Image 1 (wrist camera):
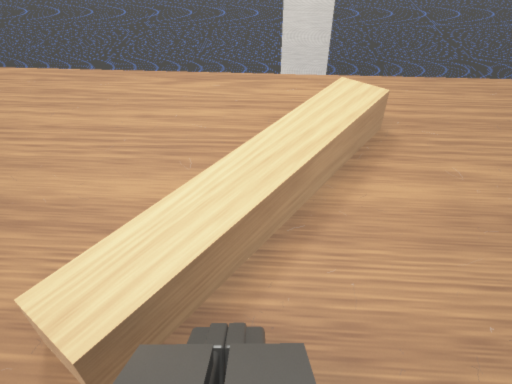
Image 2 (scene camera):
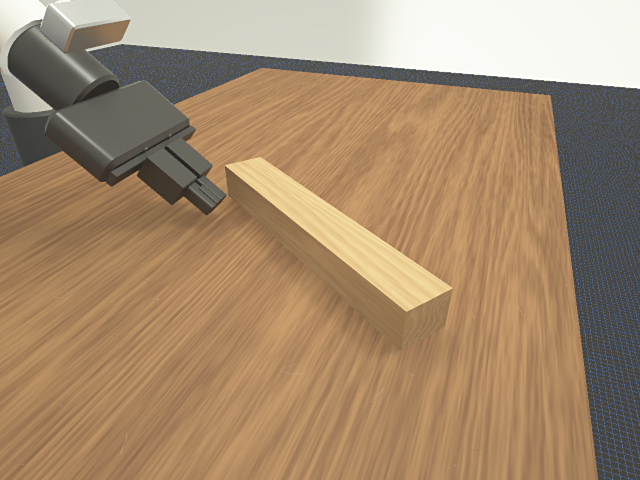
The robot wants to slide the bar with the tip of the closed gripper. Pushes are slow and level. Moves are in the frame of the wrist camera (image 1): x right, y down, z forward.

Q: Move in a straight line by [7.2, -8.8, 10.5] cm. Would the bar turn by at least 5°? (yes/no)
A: no

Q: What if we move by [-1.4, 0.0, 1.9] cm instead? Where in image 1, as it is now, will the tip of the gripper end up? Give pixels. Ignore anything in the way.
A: [198, 324]
